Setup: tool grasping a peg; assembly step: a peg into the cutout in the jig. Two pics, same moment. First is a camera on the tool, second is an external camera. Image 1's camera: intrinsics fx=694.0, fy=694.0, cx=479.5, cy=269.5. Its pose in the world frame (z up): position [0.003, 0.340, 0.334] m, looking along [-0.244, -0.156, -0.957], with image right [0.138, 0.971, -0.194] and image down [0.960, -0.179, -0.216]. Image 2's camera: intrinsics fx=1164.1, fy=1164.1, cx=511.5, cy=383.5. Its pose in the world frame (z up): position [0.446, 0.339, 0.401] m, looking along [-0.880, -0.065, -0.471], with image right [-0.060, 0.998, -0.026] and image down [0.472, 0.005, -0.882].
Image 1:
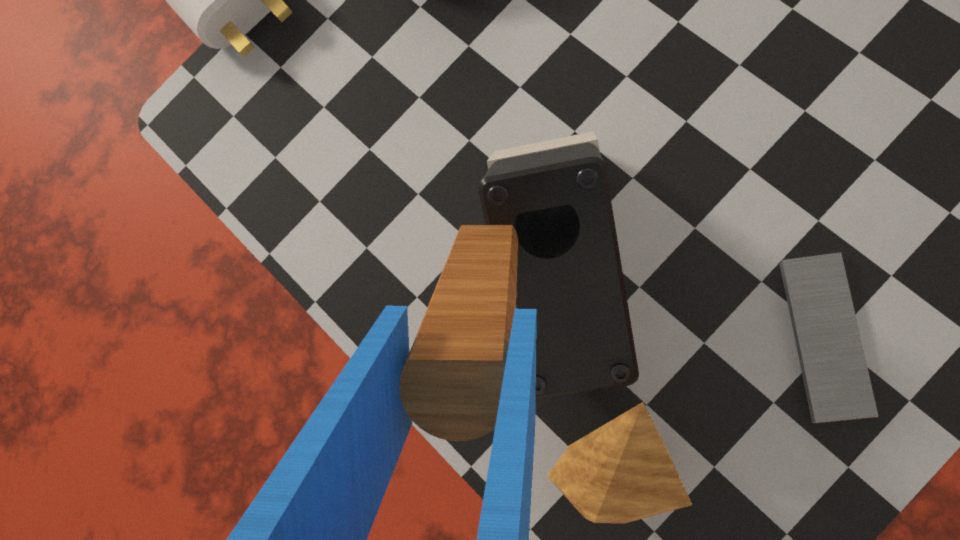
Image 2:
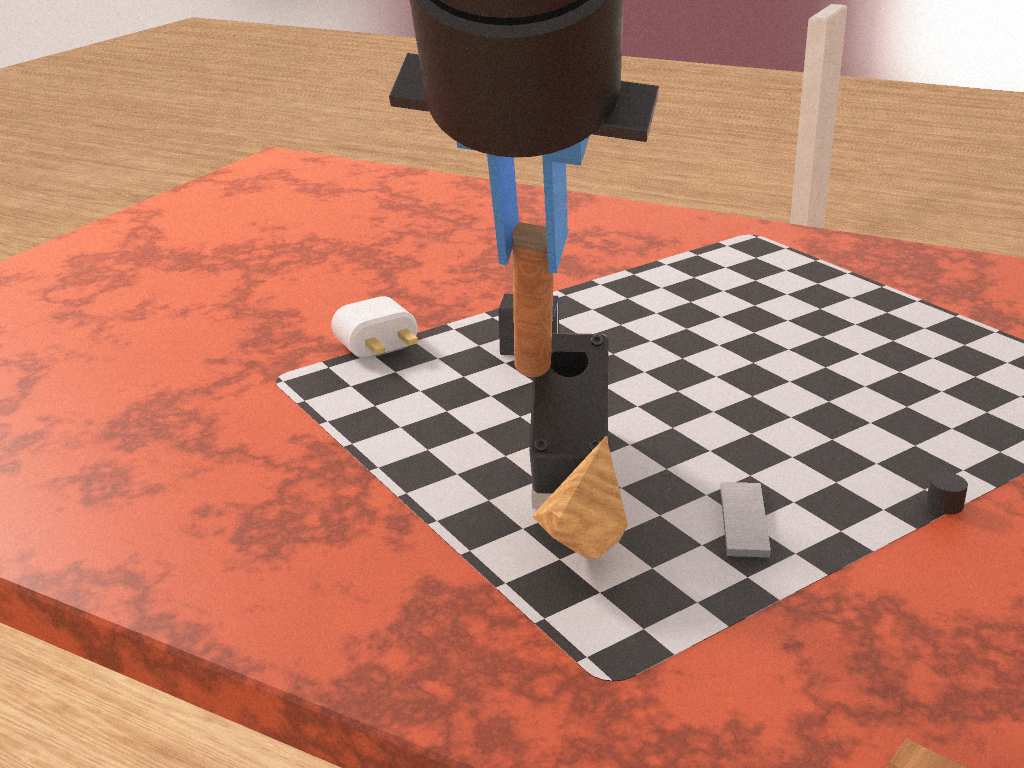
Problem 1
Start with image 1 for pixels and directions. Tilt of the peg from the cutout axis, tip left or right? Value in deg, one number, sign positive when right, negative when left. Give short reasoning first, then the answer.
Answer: Tip at (487, 242)
50 mm back along its center line: (475, 297)
If it were straight, that would be at (464, 298)
The difference has a component of 10.8 px right
At about 4.57 px/mm, that's 10.8 / 4.57 = 2.4 mm
Its tail end leans asin(2.4 / 50) = 3° that way, so its tip points left
So: -3
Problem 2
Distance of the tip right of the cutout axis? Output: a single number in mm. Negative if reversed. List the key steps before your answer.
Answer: Tip at (487, 242), cutout at (547, 227)
Gap along the axis ≈ 0.6 mm
Pushed straight in, it lands at (487, 241)
Its miss has a component of 59.5 px left
Scale that way ≈ 3.51 px/mm
Offset = 59.5 / 3.51 = 17.0 mm
So: -17.0
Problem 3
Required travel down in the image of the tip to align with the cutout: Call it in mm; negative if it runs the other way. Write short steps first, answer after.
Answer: Tip at (487, 242), cutout at (547, 227)
Gap along the axis ≈ 0.6 mm
Pushed straight in, it lands at (487, 241)
Its miss has a component of 15.9 px down in the image
Scale that way ≈ 3.42 px/mm
Offset = 15.9 / 3.42 = 4.6 mm
So: -4.6
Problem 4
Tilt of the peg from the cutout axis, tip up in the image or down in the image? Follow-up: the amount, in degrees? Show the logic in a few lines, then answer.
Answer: Tip at (487, 242)
50 mm back along its center line: (475, 297)
If it were straight, that would be at (464, 298)
The difference has a component of 1.5 px up in the image
At about 4.36 px/mm, that's 1.5 / 4.36 = 0.3 mm
Its tail end leans asin(0.3 / 50) = 0° that way
So: 0°
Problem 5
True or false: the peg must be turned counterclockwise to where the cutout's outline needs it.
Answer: True
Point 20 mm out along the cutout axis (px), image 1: (545, 245)
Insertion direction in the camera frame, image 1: [0.11, -0.28, 0.95]
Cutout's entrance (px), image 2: (569, 361)
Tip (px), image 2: (532, 361)
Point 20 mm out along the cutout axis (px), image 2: (568, 337)
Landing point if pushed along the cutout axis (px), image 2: (532, 362)
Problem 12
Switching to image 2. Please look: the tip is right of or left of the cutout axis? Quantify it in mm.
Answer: Left, 17.6 mm
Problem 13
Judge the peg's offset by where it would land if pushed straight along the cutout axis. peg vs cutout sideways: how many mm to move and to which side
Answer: 17.6 mm, right
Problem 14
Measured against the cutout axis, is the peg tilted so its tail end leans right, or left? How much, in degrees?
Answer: Right, 3°
